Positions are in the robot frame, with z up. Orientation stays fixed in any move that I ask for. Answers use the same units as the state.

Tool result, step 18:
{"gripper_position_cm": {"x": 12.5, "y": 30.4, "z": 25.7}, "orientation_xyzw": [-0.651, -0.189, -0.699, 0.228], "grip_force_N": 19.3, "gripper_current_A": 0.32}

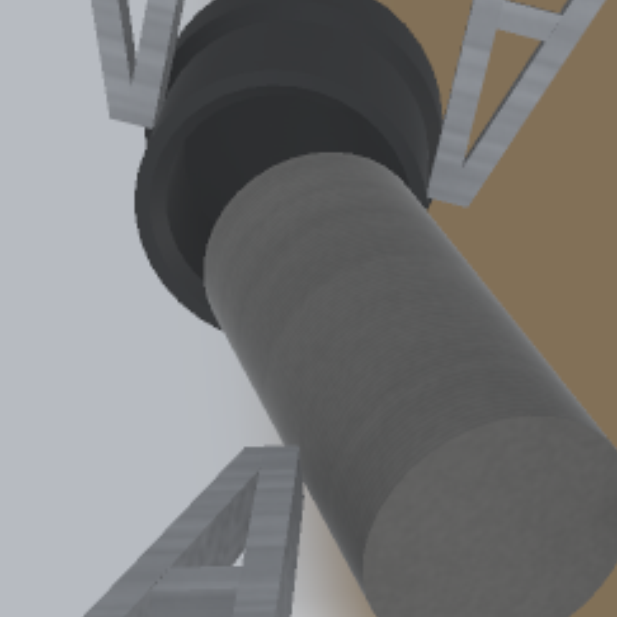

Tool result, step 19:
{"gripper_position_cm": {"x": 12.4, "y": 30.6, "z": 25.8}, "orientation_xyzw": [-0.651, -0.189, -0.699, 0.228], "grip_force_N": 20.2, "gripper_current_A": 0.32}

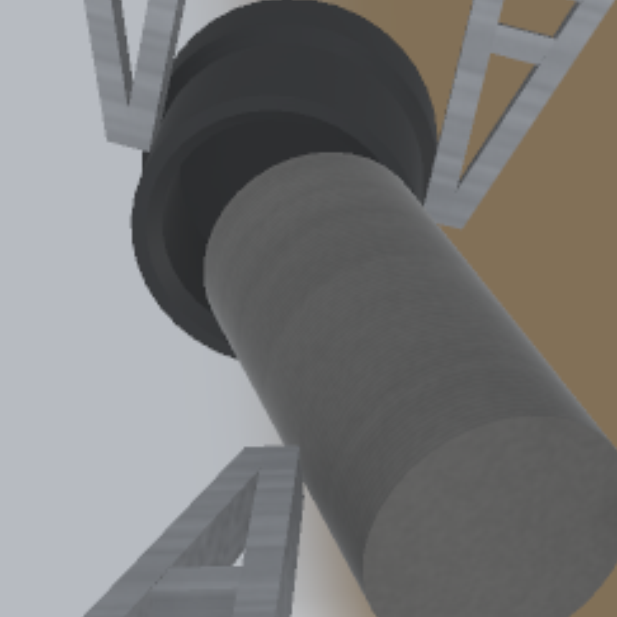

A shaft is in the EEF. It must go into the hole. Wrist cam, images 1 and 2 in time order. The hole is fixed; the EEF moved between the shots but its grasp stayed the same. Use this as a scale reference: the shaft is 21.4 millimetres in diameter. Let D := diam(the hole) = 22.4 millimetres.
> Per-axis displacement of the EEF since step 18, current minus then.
{"x": -0.1, "y": 0.2, "z": 0.1}
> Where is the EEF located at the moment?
{"x": 12.4, "y": 30.6, "z": 25.8}
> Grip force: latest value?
20.2 N
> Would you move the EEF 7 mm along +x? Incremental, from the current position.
{"x": 0.7, "y": 0.0, "z": 0.0}
